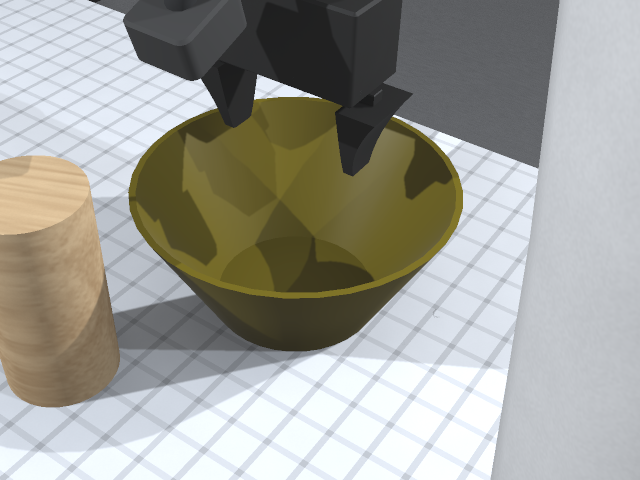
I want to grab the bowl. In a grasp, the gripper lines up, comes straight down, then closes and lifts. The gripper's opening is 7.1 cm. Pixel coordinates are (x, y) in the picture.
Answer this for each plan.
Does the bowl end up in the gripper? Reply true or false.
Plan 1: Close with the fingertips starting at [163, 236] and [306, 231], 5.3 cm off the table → false
